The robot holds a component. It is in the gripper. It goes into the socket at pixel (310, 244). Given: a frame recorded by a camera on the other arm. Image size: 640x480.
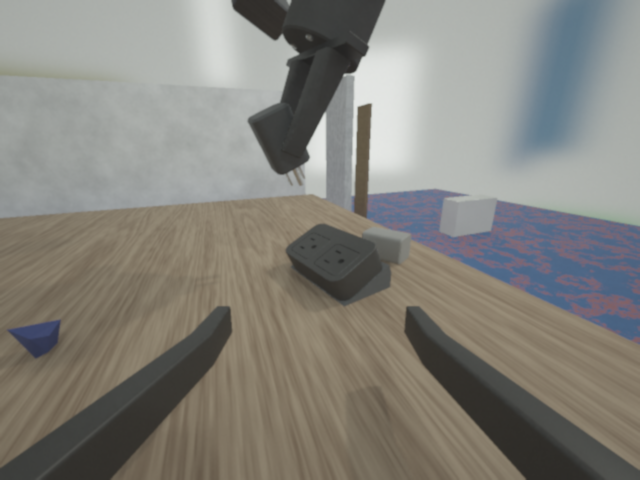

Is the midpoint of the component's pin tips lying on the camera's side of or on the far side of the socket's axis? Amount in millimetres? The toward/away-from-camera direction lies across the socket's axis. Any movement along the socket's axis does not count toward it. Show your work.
Tip at (299, 183), socket at (310, 244)
Gap along the axis ≈ 49.4 mm
Pushed straight in, it lands at (319, 228)
Its miss has a component of 11.3 px away from the camera
Scale that way ≈ 0.54 px/mm
Offset = 11.3 / 0.54 = 20.9 mm
Answer: far side, 20.9 mm
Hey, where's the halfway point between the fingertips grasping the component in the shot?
(283, 151)
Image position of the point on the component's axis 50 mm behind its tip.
(273, 126)
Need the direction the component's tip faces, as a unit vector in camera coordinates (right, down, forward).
[0.36, 0.75, 0.55]
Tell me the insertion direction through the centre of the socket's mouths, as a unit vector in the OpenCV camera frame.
[0.36, 0.78, 0.52]
